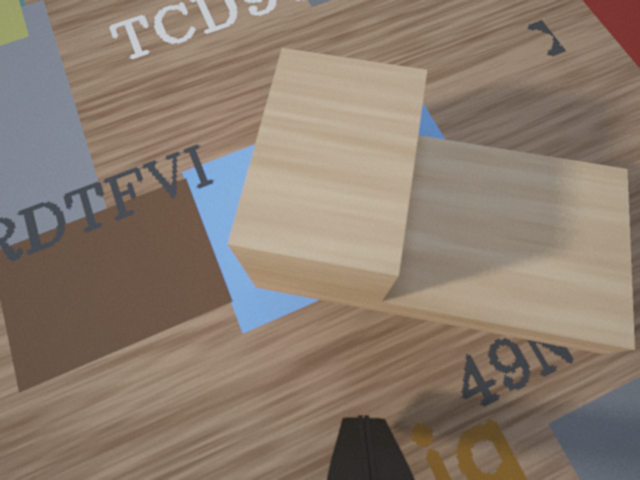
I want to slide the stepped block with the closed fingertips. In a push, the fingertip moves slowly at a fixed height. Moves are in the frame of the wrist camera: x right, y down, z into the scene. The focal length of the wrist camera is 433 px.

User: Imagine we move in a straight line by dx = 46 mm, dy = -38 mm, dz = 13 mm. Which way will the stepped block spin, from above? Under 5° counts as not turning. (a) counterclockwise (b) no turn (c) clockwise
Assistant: a

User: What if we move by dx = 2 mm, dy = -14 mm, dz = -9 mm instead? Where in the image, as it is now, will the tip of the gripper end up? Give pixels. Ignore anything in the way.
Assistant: (373, 383)
